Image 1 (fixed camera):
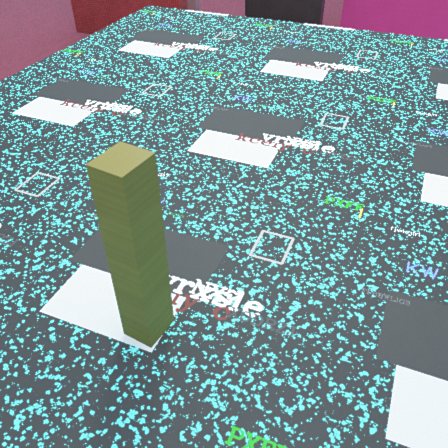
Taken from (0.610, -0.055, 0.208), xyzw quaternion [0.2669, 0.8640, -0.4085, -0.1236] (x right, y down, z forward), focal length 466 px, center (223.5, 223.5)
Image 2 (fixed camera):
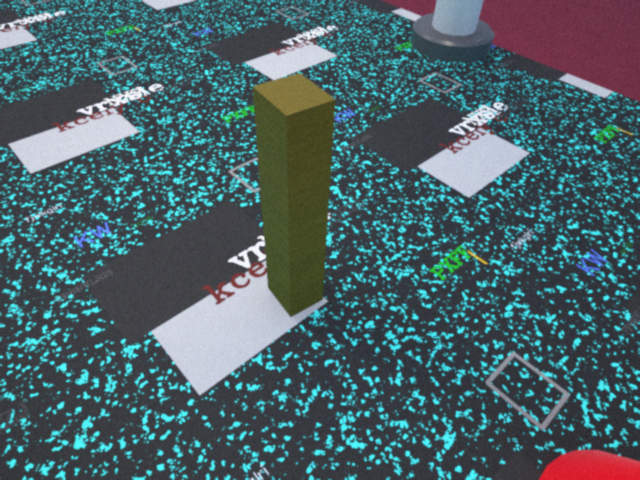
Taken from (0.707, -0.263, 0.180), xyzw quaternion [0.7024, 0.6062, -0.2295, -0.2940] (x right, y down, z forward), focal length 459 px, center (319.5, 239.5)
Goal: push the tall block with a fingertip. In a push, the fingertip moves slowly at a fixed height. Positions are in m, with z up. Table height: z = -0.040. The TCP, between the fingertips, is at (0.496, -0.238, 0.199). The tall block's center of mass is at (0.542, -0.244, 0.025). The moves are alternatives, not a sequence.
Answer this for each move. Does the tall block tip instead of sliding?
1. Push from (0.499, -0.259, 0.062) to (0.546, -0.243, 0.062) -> Yes.
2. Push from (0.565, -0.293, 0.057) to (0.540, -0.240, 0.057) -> Yes.
